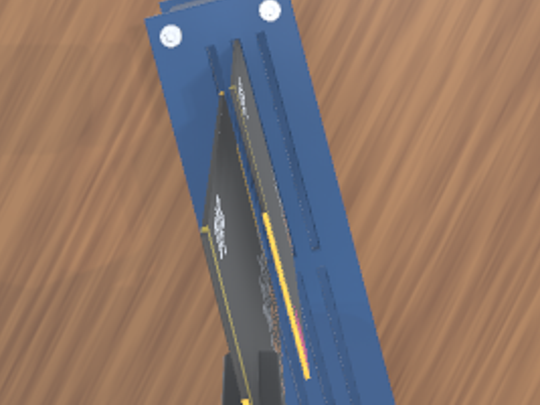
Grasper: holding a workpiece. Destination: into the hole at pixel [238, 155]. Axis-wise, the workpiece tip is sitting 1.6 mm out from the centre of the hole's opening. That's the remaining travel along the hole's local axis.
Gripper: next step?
Shift the workpiece 2.5 mm to the left and 10.0 mm nearer to the camera. Then push it straight in.

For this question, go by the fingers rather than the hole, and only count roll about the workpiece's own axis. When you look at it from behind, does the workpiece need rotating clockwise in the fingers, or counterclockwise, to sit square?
clockwise

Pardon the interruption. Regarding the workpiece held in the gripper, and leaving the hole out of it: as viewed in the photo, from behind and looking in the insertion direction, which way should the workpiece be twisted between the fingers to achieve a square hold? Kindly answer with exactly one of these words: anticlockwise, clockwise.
clockwise

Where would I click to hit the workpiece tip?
(249, 199)

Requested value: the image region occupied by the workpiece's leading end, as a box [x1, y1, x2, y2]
[221, 96, 276, 301]

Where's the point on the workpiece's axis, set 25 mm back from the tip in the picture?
(249, 242)

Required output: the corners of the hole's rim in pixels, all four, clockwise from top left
(207, 50), (214, 48), (270, 260), (263, 262)

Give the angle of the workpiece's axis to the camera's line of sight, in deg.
20°

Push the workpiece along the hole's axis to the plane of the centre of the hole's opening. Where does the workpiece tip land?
(249, 196)

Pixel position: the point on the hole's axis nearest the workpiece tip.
(238, 157)
